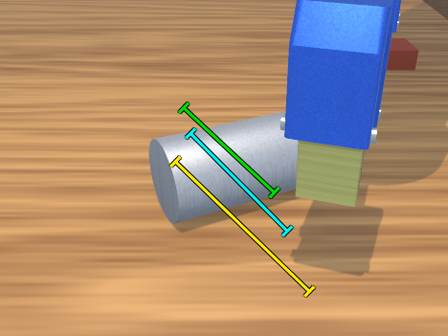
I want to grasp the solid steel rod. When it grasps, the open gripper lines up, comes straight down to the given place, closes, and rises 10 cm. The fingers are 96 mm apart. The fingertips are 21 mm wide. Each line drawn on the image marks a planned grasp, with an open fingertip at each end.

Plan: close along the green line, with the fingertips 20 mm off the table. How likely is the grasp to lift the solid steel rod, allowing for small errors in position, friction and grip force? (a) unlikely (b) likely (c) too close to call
b
